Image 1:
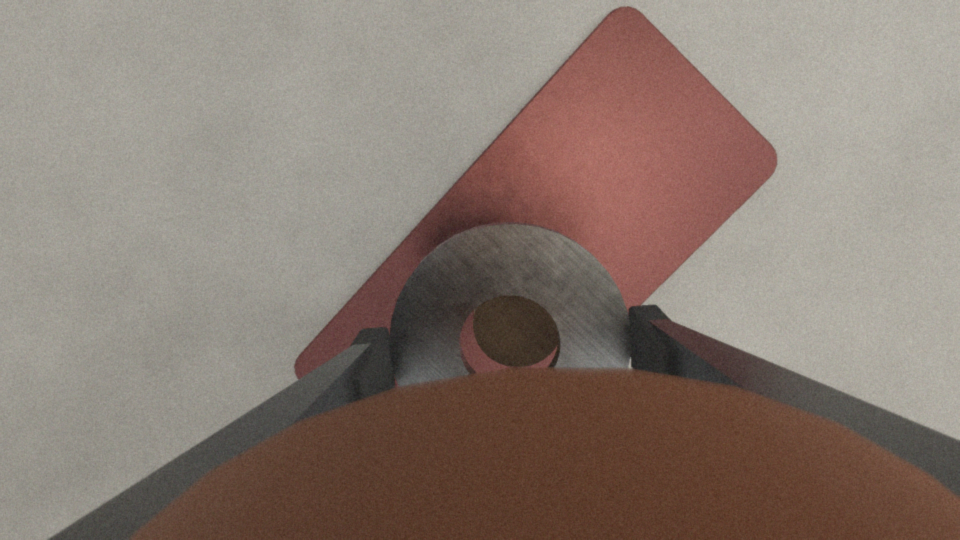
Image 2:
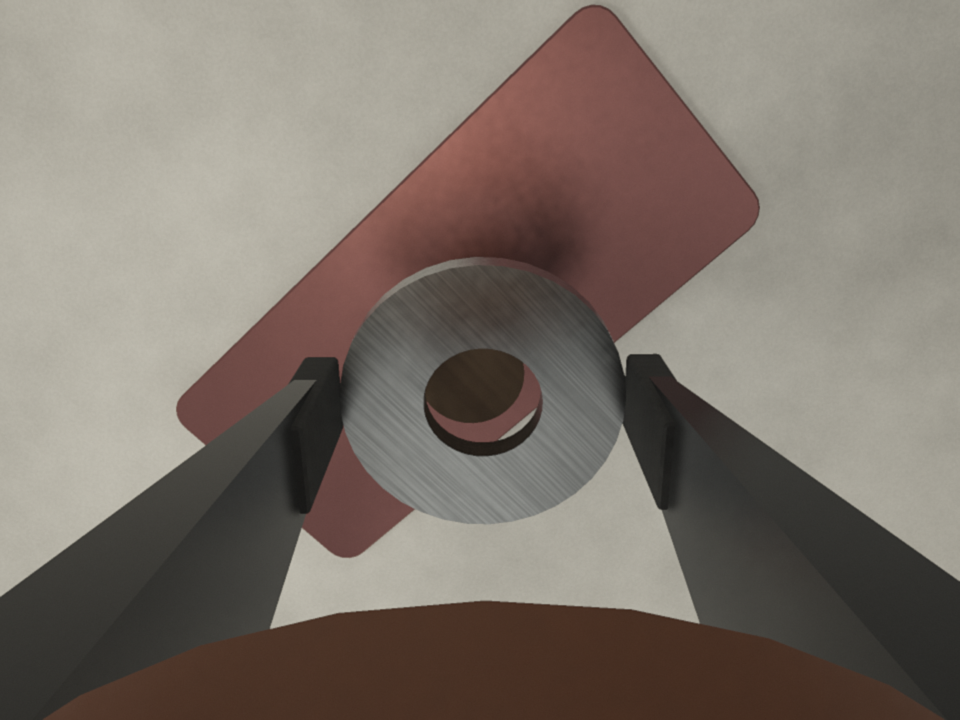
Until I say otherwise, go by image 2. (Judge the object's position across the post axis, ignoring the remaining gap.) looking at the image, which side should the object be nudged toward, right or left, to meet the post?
left
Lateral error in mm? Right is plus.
3 mm
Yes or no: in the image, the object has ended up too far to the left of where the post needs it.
No
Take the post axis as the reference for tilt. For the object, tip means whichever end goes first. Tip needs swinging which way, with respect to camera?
Away from the camera.
